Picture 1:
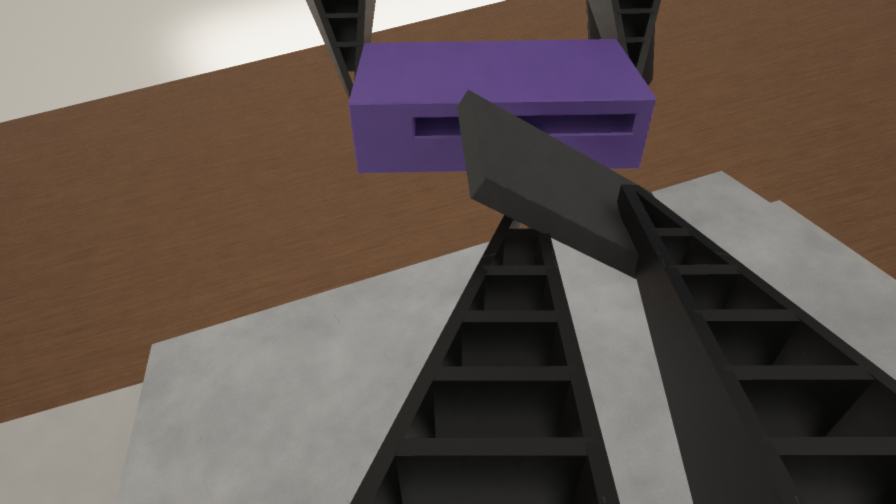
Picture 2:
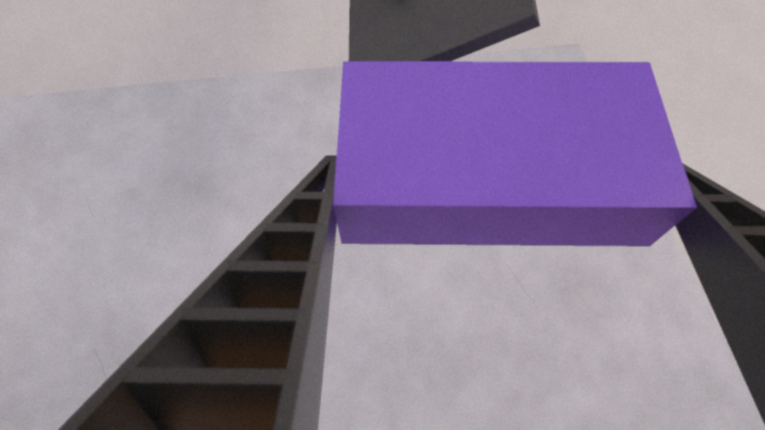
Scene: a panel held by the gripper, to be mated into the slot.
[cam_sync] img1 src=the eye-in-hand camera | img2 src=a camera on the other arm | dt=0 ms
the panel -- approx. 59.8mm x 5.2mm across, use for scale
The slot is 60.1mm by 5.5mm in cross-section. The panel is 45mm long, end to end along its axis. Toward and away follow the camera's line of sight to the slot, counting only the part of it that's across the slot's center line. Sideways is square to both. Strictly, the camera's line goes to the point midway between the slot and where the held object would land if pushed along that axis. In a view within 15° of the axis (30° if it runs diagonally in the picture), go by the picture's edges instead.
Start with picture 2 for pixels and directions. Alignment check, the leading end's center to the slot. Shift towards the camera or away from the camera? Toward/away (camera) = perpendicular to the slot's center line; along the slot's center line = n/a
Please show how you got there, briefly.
Picture 2: leading end at (436, 61), slot at (467, 79)
Picture 1: leading end at (559, 151), slot at (524, 126)
Let g be the gap along the axis, d the offset away from picture 2's camera, and s the offset to the right in picture 2
s ≈ -8.6 mm
In picture 2 it looks 6.5 mm out along the axis: 0.74 g - 0.67 d - 0.03 s = 6.5
In picture 1 it looks 8.9 mm out along the axis: 0.48 g + 0.79 d - 0.39 s = 8.9
Solving: g = 9.5 mm, d = 1.2 mm
=> towards
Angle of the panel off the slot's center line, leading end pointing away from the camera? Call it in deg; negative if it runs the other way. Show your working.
Leading end at (436, 61)
20 mm back along its center line: (432, 10)
If it were straight, that would be at (433, 14)
The difference has a component of 4.1 px towards the camera
At about 2.63 px/mm, that's 4.1 / 2.63 = 1.6 mm
Its tail end leans asin(1.6 / 20) = 5° that way, so its leading end points away from the camera
=> 5
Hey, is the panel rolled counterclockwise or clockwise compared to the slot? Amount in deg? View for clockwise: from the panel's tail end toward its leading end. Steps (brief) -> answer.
Across its leading end, its midline runs from (352, 95) to (537, 20)
Matched to the slot, that would run from (334, 63) to (537, 59)
So it's rolled about 31° clockwise
=> 31° clockwise
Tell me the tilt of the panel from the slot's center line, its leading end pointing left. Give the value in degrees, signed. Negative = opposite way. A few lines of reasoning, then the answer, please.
Leading end at (436, 61)
20 mm back along its center line: (432, 10)
If it were straight, that would be at (433, 14)
The difference has a component of 0.9 px left
At about 3.23 px/mm, that's 0.9 / 3.23 = 0.3 mm
Its tail end leans asin(0.3 / 20) = 1° that way, so its leading end points right
=> -1
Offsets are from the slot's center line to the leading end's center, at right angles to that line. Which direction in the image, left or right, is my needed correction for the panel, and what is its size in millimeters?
Right, 8.6 mm
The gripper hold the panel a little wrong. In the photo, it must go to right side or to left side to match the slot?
Right side
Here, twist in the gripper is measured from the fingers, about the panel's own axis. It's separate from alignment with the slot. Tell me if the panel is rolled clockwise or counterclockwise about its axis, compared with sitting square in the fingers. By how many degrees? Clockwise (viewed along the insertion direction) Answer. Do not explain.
31° clockwise
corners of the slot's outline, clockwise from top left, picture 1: (413, 118), (636, 114), (632, 133), (414, 136)
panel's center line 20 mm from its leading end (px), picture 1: (576, 189)
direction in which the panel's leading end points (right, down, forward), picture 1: [-0.04, -0.58, 0.81]
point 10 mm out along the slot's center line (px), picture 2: (465, 53)
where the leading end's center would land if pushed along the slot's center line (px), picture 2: (437, 86)
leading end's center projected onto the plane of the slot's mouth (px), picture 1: (553, 134)
